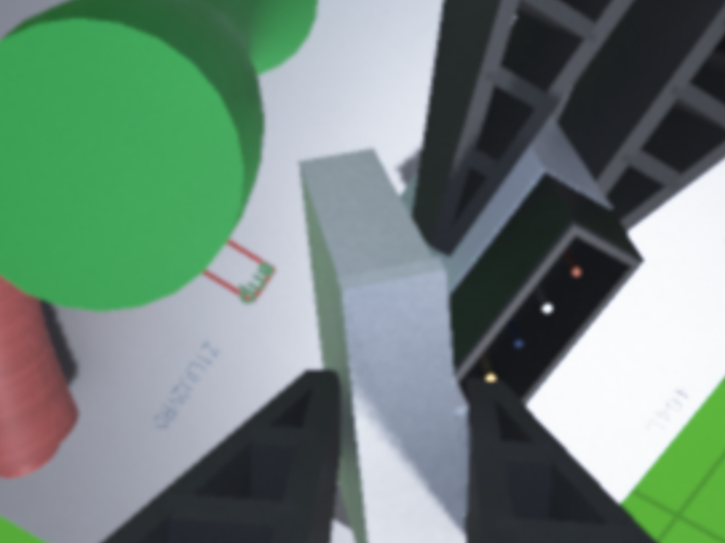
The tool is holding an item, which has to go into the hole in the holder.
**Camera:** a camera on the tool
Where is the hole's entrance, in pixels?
[507, 369]
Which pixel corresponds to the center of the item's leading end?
[351, 305]
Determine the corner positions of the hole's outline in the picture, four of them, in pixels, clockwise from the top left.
[575, 234], [632, 266], [445, 493], [389, 468]
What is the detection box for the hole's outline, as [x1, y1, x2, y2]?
[389, 234, 632, 493]
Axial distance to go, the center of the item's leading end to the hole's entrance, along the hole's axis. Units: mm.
1.6 mm
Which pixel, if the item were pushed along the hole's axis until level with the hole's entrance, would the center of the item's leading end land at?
[350, 297]
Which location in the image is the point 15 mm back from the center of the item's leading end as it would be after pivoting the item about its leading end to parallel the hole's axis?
[366, 401]
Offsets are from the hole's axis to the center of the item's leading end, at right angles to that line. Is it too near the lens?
Yes
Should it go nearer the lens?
No
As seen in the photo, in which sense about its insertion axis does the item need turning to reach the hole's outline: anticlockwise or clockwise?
clockwise
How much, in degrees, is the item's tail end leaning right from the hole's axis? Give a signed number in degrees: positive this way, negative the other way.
7
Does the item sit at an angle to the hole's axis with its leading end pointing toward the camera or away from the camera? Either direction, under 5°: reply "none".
none
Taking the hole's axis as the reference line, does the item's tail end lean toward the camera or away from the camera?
Toward
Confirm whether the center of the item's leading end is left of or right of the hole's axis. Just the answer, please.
Left
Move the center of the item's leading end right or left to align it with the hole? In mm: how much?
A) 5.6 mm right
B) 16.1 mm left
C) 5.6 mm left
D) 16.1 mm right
D
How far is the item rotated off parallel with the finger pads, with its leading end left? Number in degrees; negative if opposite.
16
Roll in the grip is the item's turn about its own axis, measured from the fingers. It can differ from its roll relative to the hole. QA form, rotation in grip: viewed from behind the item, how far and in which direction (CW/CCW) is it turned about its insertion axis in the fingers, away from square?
6° CCW
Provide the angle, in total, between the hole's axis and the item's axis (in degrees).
7°
